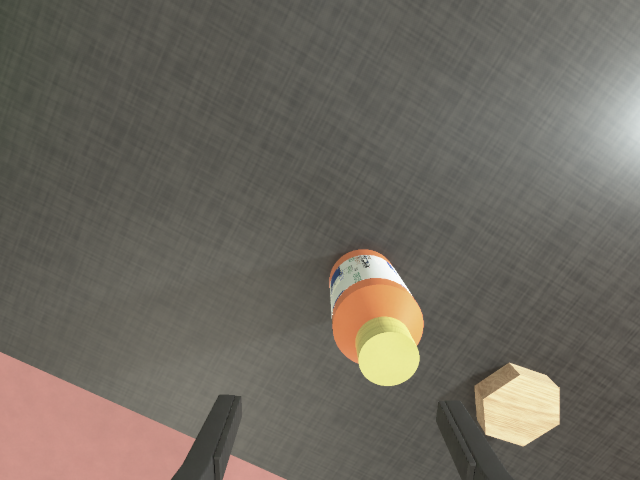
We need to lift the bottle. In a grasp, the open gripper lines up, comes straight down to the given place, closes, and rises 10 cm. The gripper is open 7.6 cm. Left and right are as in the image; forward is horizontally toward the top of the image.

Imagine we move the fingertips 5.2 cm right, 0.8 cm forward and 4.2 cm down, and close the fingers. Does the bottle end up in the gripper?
No
